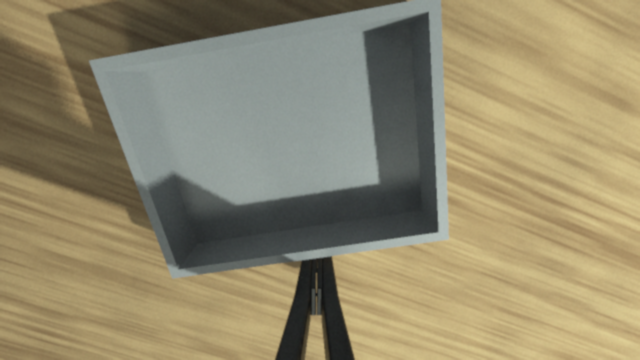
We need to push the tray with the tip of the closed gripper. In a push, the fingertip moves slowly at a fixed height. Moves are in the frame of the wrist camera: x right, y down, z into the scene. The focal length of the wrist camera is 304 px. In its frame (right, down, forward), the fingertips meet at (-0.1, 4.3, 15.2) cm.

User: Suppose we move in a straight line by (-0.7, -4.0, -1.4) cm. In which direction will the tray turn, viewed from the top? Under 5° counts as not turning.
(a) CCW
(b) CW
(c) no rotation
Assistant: c
